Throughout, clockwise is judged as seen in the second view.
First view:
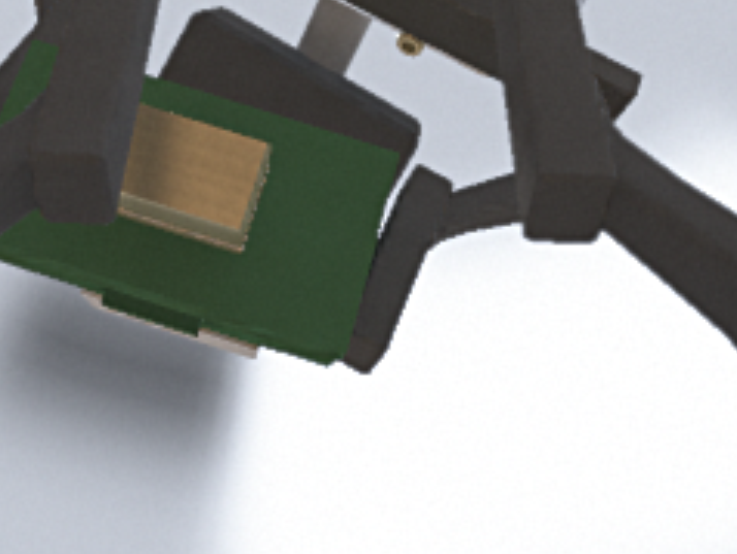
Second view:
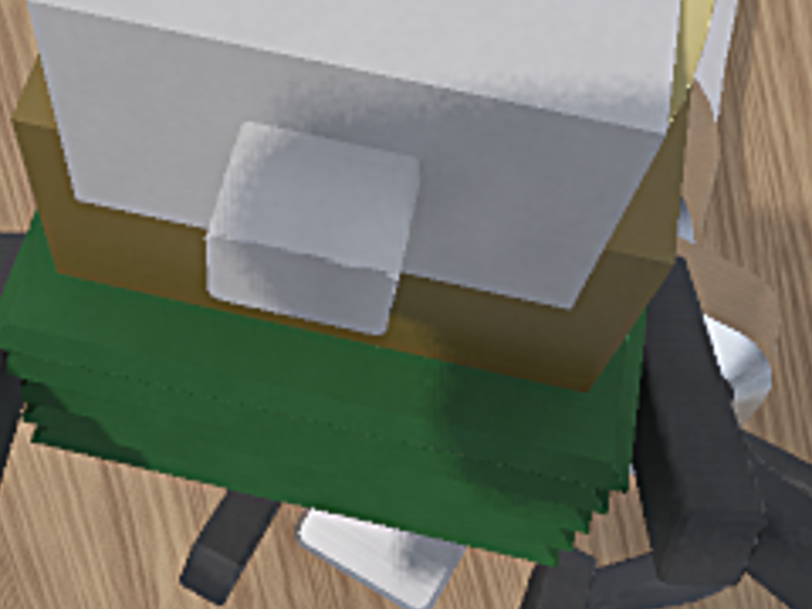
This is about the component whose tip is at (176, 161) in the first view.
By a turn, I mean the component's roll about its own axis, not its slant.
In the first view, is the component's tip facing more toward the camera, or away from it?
toward
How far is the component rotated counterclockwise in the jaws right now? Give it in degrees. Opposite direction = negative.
-10.6
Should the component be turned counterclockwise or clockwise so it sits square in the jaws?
counterclockwise
